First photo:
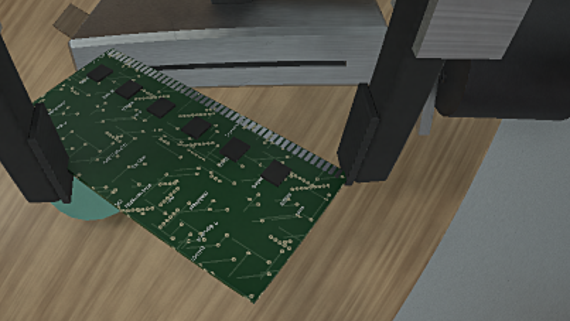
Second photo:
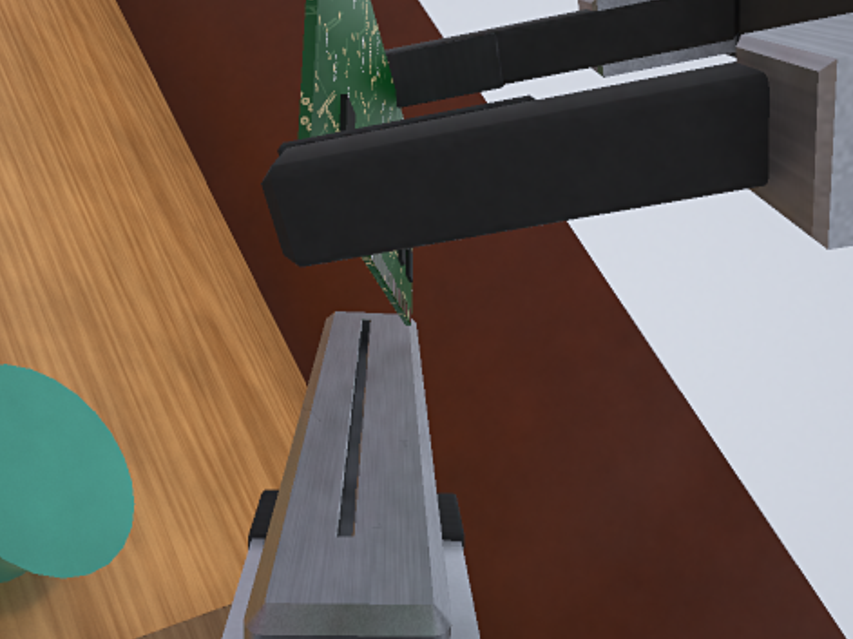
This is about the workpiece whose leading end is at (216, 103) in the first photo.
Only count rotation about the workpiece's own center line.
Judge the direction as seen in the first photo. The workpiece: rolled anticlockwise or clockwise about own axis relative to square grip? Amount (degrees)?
4° clockwise
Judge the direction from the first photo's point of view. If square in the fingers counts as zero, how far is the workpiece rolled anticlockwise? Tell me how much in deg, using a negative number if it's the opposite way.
-4
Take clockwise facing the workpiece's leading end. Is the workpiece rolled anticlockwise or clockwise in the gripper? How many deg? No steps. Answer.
4° anticlockwise
